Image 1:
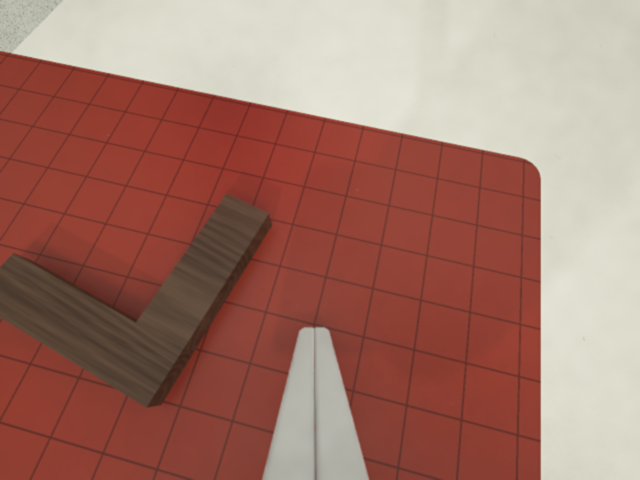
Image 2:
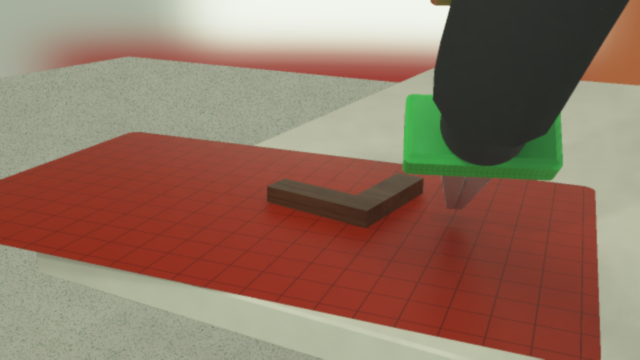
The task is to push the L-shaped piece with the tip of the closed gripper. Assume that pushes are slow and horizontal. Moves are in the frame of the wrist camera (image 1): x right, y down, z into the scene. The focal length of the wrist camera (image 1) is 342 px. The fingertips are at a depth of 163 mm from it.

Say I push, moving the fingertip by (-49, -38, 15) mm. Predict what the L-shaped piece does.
It slides, and turns counterclockwise by about 15° (seen from above).

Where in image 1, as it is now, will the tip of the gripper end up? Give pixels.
(220, 248)
